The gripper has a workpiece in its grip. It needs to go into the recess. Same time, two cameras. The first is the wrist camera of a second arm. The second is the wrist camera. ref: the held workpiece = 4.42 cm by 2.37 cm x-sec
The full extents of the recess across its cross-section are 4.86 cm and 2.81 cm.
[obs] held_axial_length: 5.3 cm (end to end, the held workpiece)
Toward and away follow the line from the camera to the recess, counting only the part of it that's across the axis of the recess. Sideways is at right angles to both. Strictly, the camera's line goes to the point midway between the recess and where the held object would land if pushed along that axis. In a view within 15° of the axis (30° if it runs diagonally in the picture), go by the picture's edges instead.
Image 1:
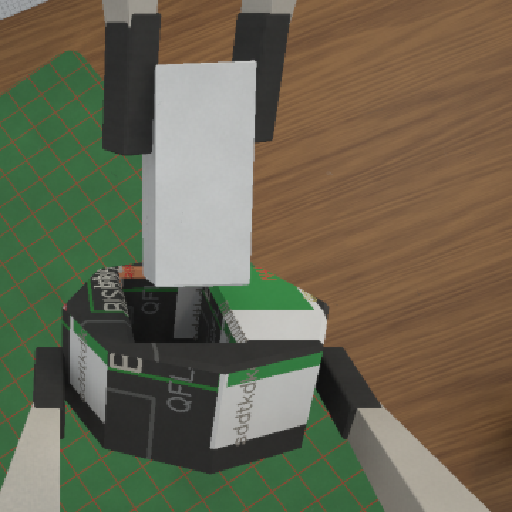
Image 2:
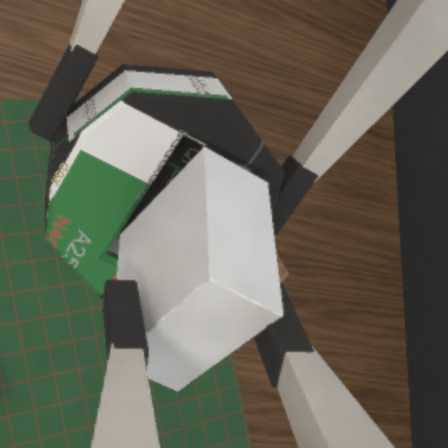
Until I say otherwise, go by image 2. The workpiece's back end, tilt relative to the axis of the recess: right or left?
Left
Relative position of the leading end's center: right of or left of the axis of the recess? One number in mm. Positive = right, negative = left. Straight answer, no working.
3.9
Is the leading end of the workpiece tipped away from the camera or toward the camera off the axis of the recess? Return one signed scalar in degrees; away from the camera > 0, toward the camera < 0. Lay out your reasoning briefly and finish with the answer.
Leading end at (190, 209)
50 mm back along its center line: (191, 331)
If it were straight, that would be at (222, 291)
The difference has a component of 33.4 px away from the camera
At about 3.08 px/mm, that's 33.4 / 3.08 = 10.8 mm
Its back end leans asin(10.8 / 50) = 12° that way, so its leading end points toward the camera
=> -12
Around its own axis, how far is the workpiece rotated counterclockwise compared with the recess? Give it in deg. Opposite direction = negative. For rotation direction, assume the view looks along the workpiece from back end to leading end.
-3
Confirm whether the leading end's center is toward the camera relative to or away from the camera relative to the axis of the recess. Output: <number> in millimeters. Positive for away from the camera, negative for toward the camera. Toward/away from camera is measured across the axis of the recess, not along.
-6.6
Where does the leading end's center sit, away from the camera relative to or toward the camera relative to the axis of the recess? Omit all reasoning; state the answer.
Toward
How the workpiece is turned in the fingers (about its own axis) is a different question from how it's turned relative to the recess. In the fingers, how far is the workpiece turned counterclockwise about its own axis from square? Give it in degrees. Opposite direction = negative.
-29
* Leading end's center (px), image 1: (190, 280)
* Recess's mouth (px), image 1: (173, 302)
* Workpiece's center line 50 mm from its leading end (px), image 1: (192, 94)
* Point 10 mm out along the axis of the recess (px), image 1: (176, 271)
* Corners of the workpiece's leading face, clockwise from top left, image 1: (144, 276), (216, 274), (247, 285), (157, 287)
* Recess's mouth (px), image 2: (179, 217)
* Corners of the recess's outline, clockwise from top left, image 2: (184, 136), (257, 174), (175, 288), (106, 256)
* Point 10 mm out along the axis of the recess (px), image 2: (184, 230)
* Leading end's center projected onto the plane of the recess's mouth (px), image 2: (184, 196)
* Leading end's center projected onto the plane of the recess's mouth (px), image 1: (186, 312)
